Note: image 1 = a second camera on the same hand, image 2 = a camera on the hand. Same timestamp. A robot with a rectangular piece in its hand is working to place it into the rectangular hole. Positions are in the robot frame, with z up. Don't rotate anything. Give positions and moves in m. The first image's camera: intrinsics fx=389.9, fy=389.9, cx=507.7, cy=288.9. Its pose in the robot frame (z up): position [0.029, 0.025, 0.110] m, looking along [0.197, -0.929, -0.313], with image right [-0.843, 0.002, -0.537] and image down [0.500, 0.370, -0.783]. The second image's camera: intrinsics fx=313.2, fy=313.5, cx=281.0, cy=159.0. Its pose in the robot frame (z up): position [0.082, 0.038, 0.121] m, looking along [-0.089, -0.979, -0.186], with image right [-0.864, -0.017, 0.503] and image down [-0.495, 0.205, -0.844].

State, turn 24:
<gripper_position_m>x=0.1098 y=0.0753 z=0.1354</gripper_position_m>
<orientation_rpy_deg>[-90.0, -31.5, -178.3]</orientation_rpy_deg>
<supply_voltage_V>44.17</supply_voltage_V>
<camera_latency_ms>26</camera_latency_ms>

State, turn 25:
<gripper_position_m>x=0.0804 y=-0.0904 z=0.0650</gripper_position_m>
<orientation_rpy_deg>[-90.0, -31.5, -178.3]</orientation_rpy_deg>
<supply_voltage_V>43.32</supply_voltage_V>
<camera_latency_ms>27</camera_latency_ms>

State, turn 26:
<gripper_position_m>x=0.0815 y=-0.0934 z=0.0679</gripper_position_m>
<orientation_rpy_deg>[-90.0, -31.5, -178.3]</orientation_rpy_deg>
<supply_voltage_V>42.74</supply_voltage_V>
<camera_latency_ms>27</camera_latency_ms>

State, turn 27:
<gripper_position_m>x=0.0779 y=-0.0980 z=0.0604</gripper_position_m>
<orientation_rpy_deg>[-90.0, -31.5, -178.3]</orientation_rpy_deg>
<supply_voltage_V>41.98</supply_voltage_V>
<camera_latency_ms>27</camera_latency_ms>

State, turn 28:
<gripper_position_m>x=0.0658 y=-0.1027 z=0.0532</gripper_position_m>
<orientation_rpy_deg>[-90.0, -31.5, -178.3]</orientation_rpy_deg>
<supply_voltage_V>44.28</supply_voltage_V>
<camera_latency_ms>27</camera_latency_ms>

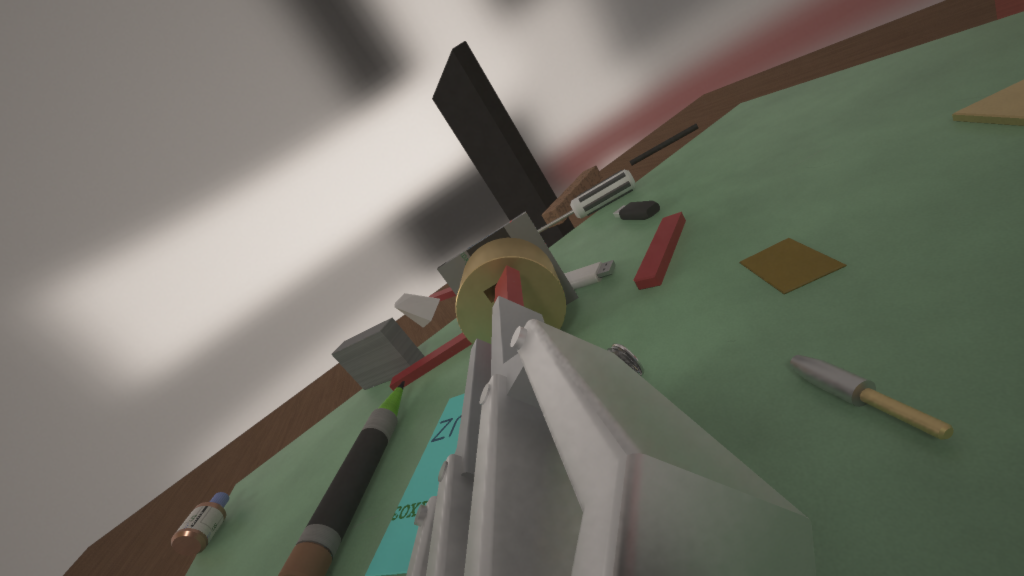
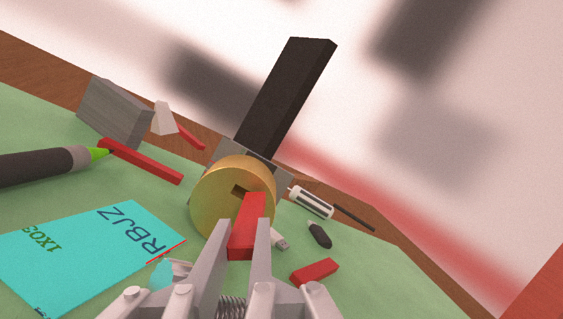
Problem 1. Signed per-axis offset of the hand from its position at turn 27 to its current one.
x=-0.0121 y=-0.0047 z=-0.0072
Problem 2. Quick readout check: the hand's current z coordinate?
0.0532 m
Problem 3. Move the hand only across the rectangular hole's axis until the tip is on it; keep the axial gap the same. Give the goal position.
x=0.0751 y=-0.1025 z=0.0477
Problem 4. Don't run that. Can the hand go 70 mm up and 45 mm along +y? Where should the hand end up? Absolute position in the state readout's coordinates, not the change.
x=0.0658 y=-0.0577 z=0.1232
